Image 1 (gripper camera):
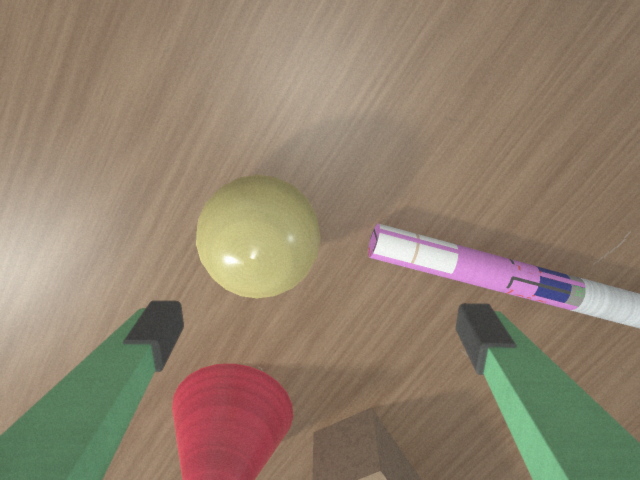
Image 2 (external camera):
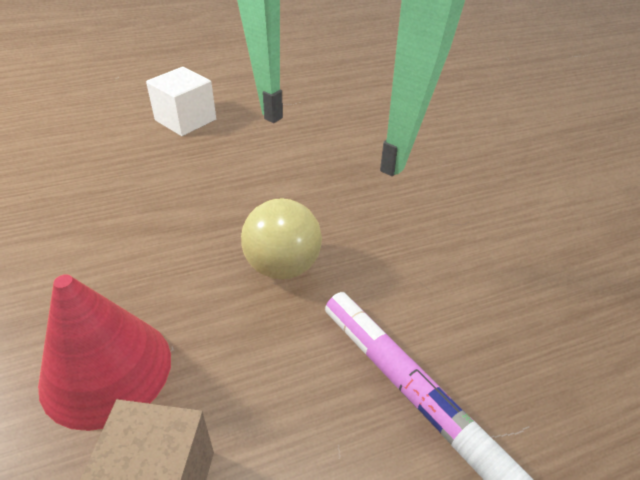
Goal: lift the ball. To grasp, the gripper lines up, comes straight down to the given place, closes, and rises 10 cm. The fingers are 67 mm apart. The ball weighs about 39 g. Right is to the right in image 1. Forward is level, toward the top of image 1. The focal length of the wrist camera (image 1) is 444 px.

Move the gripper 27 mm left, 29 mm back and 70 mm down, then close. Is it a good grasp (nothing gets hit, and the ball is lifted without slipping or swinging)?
No

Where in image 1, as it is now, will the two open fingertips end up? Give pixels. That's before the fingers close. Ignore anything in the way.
[176, 281] and [336, 282]

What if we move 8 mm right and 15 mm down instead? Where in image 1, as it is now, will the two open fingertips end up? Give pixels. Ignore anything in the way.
[226, 284] and [468, 286]

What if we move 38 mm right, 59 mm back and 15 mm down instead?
[332, 442] and [536, 444]
